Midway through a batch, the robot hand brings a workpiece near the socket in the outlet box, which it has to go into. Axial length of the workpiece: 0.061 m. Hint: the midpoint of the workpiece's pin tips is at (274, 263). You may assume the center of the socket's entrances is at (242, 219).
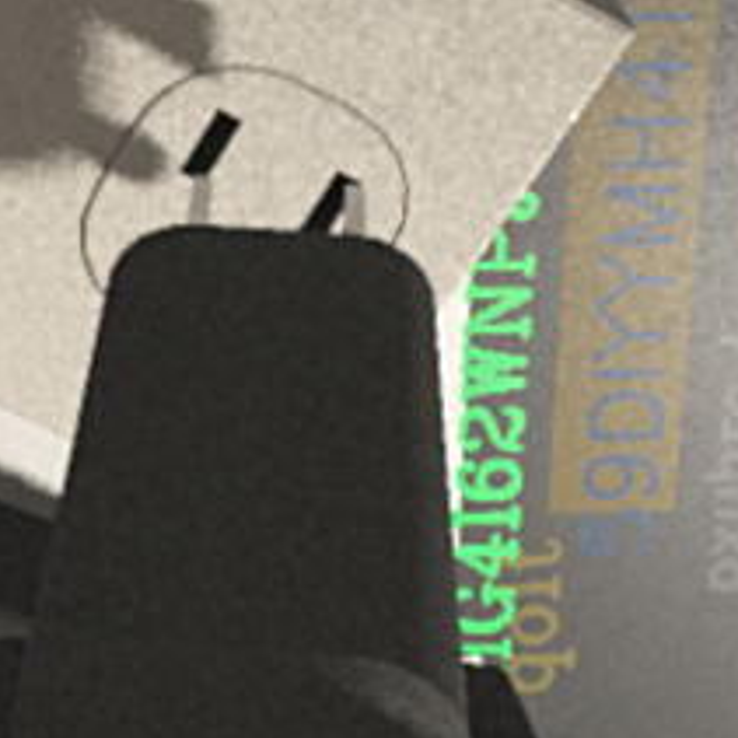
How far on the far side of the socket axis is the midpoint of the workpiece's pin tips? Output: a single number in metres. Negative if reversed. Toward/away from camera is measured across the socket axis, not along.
-0.0039
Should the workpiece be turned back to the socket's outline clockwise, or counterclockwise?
clockwise
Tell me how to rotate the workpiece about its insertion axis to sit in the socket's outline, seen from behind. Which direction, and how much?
Clockwise, 28 degrees
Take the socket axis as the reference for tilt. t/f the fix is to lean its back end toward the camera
true
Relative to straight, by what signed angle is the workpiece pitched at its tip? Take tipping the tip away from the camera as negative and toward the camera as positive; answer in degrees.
+3°
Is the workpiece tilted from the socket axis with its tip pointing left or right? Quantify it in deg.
4° right
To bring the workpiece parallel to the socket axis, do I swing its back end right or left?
right
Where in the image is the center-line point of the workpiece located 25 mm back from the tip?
(261, 452)
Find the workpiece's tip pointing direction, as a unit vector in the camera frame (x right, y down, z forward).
[0.08, -0.39, 0.92]
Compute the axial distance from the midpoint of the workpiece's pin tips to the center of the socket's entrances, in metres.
0.0151
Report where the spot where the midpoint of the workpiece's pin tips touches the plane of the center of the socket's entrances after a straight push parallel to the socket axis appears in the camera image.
(269, 181)
